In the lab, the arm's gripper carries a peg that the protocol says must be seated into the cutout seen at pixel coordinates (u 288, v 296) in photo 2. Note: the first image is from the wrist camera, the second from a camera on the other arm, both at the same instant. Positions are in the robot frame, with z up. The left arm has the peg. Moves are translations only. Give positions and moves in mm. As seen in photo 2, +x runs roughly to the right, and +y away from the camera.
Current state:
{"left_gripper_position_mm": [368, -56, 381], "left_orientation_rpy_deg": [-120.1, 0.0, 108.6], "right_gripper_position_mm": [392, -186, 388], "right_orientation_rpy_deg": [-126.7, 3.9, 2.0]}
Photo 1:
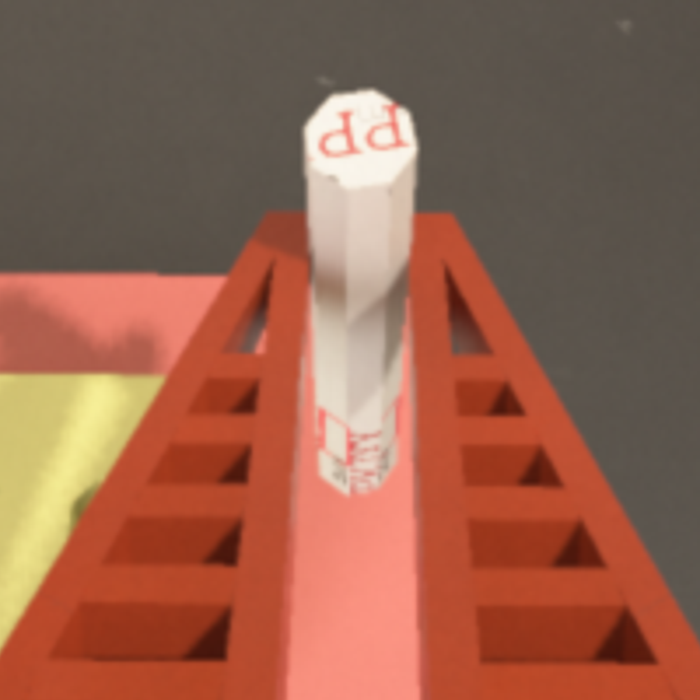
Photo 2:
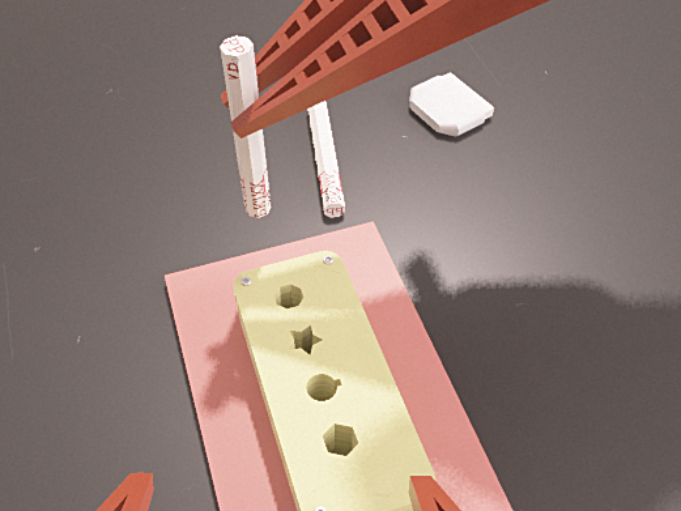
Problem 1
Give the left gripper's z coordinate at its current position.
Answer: 381
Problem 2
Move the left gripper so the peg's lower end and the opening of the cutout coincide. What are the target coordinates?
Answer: [380, -86, 363]
